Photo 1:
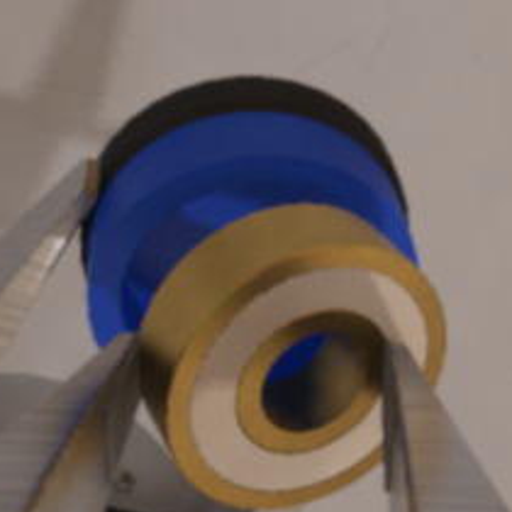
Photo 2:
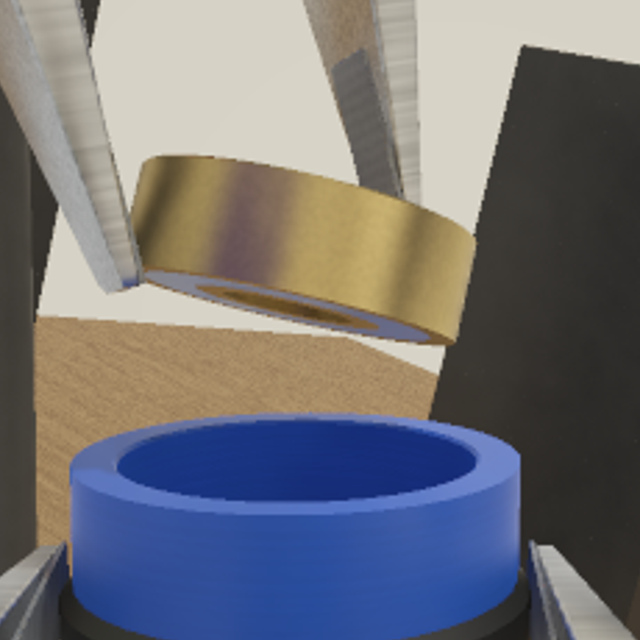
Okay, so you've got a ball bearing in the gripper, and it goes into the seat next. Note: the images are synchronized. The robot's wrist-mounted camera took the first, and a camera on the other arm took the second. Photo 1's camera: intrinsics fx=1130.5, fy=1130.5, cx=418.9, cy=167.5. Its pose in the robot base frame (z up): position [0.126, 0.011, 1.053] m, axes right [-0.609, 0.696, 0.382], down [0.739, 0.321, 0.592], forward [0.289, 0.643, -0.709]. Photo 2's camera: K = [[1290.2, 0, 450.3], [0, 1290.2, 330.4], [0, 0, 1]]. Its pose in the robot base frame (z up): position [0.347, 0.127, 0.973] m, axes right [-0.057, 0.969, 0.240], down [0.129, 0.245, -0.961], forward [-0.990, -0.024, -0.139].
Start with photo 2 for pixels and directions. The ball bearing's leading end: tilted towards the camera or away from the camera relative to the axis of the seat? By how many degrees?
towards, 12°
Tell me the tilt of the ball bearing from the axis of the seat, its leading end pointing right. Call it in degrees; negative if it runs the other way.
-13
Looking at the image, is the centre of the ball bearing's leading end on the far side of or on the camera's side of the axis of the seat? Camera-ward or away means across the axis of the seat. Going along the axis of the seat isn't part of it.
far side
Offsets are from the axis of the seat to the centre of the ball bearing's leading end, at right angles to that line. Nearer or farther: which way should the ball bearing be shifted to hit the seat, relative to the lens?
Nearer
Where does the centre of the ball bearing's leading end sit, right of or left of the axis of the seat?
left
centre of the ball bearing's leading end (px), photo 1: x=278, y=334
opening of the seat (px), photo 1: x=258, y=298
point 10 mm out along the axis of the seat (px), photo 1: x=265, y=340
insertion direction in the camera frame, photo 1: [-0.22, -0.50, 0.84]
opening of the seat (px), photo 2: x=299, y=455
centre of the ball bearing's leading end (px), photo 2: x=288, y=307
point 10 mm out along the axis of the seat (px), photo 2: x=299, y=367
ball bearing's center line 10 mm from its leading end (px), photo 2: x=307, y=224
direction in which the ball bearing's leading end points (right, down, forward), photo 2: [-0.21, 0.97, -0.10]
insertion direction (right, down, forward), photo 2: [-0.01, 0.99, 0.13]
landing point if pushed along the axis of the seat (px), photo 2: x=288, y=444
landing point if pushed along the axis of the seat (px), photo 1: x=266, y=266
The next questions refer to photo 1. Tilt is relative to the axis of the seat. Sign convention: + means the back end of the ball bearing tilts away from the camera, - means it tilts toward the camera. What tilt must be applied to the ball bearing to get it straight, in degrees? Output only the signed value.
+3
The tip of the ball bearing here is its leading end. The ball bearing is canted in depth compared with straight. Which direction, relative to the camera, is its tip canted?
Away from the camera
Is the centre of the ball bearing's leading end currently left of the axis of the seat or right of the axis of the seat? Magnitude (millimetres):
right, 1.9 mm
